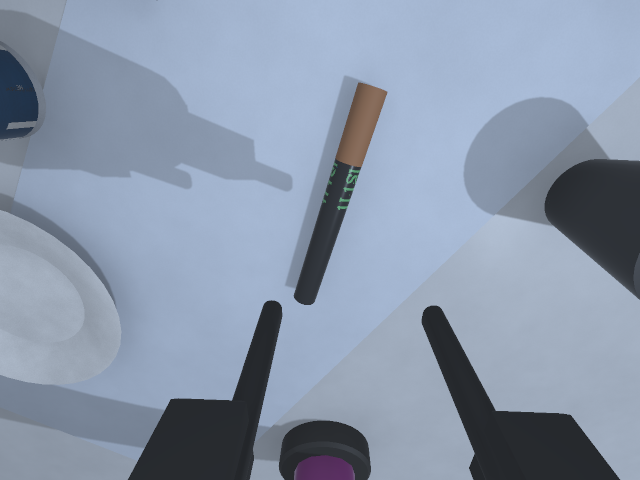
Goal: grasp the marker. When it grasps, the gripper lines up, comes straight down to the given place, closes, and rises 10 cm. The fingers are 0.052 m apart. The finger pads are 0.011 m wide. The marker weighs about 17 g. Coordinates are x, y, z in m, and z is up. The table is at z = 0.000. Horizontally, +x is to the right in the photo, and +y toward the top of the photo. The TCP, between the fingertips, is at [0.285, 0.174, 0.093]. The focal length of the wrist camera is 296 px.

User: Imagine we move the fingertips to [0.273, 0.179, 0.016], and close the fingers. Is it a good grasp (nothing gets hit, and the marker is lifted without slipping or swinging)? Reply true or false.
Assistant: false

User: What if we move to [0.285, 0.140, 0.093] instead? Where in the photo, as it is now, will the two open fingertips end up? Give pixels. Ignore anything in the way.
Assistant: [286, 374] and [409, 379]

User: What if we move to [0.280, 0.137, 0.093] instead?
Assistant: [276, 378] and [398, 383]
